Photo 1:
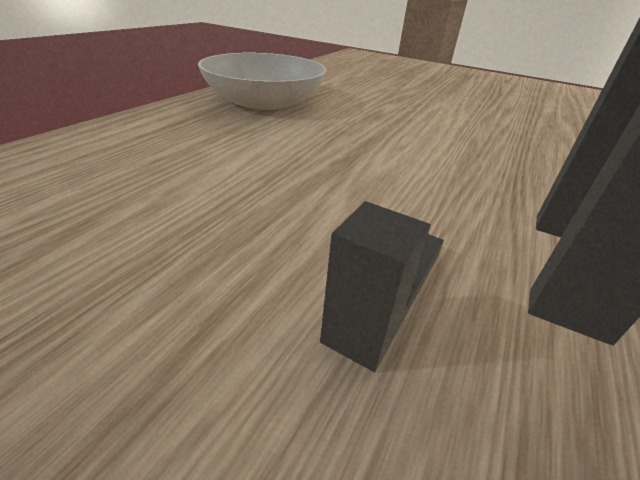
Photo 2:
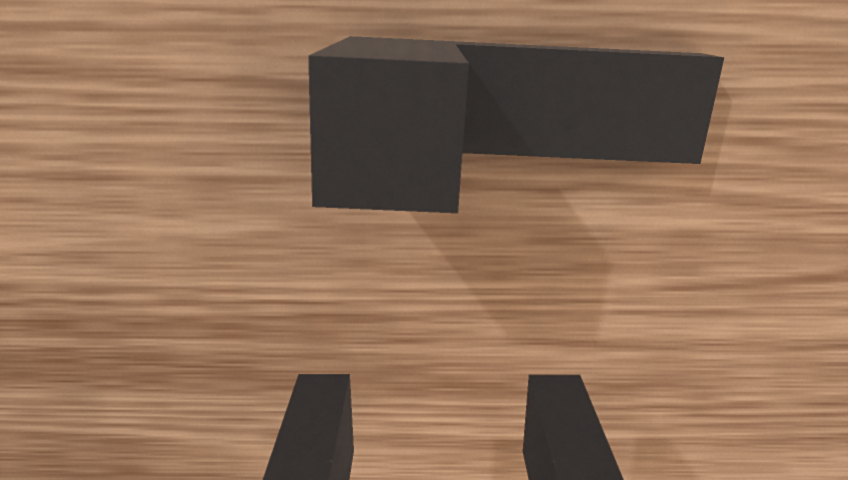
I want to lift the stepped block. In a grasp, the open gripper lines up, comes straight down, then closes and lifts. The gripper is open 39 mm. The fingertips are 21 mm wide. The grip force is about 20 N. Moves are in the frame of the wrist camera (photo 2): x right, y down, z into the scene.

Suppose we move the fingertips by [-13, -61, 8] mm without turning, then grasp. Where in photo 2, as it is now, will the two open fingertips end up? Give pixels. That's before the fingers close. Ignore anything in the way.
[304, 148] and [466, 148]

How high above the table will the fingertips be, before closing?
36 mm

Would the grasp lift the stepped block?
Yes
